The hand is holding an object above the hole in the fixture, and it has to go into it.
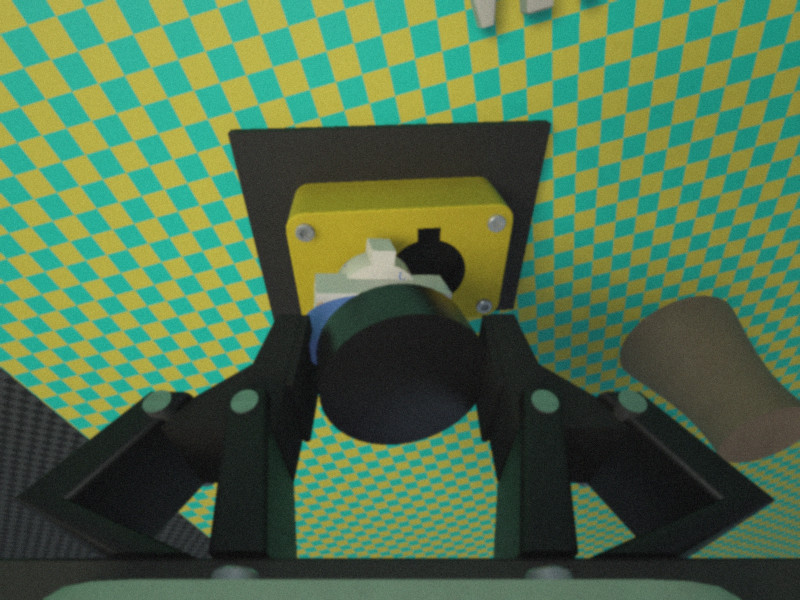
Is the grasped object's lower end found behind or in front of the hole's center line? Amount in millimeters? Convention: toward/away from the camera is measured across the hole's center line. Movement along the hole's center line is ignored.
In front, 3.1 mm
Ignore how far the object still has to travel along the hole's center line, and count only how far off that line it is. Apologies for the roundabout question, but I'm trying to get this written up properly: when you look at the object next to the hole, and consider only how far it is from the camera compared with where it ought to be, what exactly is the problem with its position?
It's too close to the camera
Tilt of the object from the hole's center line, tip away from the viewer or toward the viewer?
Away
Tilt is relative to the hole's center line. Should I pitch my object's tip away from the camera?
No.
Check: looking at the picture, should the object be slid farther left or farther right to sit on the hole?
Farther right
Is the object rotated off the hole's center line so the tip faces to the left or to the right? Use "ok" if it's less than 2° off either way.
Left
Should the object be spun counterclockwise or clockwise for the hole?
Counterclockwise
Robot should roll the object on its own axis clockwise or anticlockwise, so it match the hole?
anticlockwise
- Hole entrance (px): (427, 273)
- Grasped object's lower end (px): (371, 281)
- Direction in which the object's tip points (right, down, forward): [-0.21, -0.48, 0.85]
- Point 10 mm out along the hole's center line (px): (432, 291)
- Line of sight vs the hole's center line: 34°
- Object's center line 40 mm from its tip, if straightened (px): (378, 377)
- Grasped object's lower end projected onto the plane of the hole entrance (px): (370, 275)
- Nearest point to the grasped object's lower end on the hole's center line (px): (428, 279)
